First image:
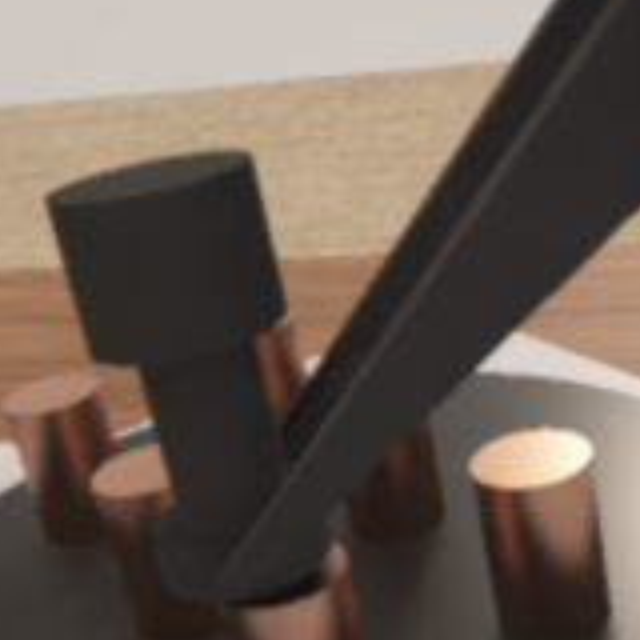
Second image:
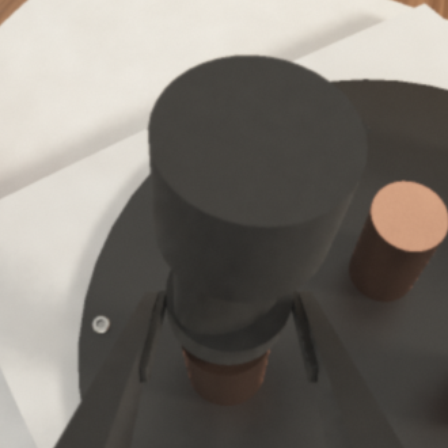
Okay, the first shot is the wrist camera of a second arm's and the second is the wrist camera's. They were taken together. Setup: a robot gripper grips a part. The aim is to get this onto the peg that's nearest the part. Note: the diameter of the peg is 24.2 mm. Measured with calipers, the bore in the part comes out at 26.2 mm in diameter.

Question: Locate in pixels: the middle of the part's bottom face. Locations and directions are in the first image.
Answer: (249,561)
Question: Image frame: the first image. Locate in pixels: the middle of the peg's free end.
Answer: (281,572)
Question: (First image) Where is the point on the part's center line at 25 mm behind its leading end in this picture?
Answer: (216,434)
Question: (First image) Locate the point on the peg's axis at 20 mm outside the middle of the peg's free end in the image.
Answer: (256,475)
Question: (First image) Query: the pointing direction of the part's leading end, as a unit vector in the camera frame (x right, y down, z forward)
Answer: [0.17, 0.92, 0.36]
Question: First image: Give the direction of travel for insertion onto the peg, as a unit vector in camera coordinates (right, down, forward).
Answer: [0.16, 0.89, 0.43]
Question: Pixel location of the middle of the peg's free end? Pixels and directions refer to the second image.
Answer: (225,331)
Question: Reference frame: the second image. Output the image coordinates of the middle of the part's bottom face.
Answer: (226,308)
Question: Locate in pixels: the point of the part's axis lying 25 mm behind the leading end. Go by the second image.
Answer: (234,265)
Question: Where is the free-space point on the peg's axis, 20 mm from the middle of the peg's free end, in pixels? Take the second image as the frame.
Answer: (225,302)
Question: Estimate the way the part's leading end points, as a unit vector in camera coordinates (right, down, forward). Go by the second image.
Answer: [-0.07, 0.61, 0.79]
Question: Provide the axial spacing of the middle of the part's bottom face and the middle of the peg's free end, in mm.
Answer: 3.2
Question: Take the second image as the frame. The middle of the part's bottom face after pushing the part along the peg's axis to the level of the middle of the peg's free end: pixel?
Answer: (227,312)
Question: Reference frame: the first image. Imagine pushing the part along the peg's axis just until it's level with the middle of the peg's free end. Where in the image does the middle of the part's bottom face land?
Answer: (253,576)
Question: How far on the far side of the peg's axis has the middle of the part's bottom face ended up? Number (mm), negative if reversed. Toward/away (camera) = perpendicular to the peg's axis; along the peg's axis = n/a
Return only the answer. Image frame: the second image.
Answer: 5.1
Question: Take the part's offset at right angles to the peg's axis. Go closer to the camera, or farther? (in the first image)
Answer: Closer.
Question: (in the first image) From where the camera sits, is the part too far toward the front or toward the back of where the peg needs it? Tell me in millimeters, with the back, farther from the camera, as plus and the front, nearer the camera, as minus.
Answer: +1.4 mm
